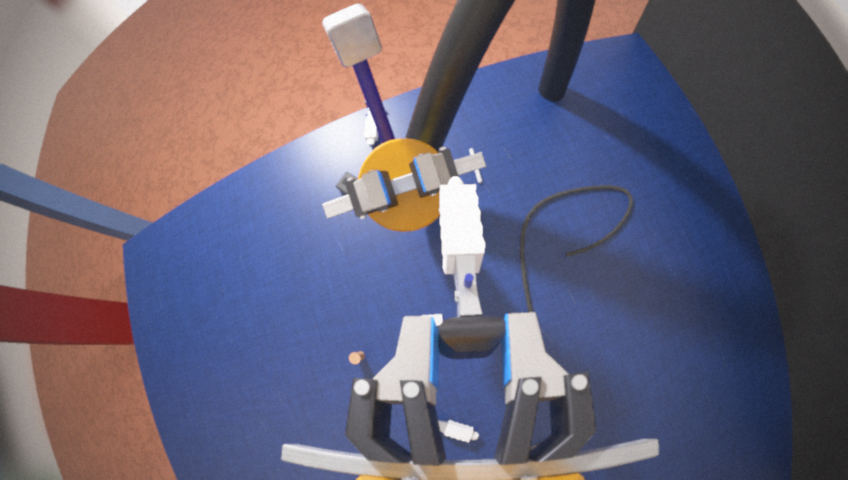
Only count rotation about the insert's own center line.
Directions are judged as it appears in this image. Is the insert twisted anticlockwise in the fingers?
No
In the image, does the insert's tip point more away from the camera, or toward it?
Away
